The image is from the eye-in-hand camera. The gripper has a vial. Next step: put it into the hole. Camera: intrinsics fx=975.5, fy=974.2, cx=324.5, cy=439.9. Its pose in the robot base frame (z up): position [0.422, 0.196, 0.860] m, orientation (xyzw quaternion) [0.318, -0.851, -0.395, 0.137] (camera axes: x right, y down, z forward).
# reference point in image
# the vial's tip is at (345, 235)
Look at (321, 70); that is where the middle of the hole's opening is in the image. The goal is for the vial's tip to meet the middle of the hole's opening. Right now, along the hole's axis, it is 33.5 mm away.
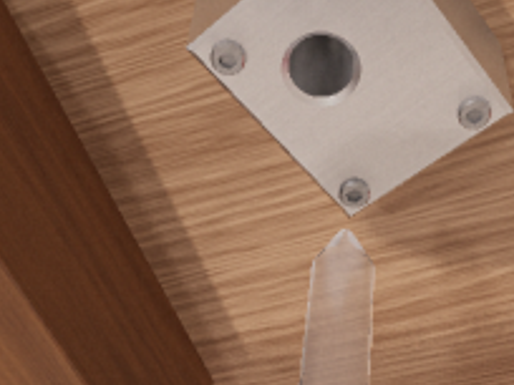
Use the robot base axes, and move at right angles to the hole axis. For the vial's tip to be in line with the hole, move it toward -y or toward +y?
-y

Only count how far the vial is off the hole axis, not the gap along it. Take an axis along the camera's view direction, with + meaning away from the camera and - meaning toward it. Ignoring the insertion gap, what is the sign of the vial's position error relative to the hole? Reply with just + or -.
+

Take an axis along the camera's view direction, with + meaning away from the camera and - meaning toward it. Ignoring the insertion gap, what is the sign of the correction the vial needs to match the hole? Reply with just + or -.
-

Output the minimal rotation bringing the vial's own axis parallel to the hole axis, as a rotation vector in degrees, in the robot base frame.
[2, -2, 0]

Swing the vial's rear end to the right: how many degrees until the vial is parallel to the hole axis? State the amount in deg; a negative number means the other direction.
3

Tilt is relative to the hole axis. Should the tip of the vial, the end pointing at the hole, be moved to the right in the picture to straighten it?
No

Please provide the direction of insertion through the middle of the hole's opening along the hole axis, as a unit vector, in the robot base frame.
[0.00, 0.00, -1.00]
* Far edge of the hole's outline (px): (320, 100)
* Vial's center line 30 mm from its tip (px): (335, 362)
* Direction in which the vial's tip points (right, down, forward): [0.06, -0.76, 0.65]
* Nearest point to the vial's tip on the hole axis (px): (317, 178)
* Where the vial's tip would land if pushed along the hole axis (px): (346, 125)
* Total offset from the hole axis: 12.0 mm
